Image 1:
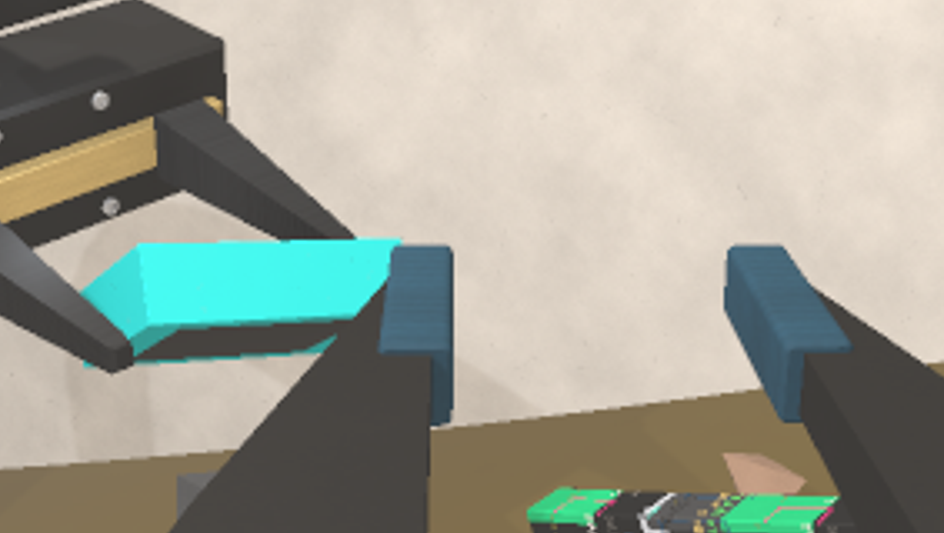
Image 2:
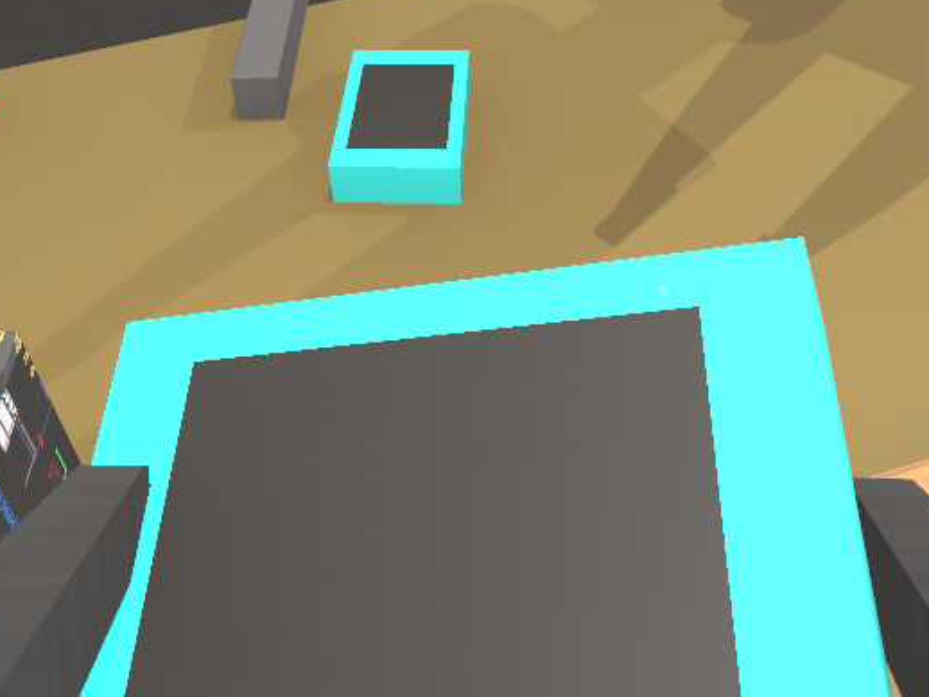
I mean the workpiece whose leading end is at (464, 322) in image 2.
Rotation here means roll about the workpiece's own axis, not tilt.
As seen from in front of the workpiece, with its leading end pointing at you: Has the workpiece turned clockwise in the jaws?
yes

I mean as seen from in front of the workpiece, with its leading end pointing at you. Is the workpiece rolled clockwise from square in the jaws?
yes

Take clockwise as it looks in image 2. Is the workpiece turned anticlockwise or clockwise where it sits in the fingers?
anticlockwise

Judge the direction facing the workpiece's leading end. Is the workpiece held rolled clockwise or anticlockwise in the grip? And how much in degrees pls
19.3° clockwise
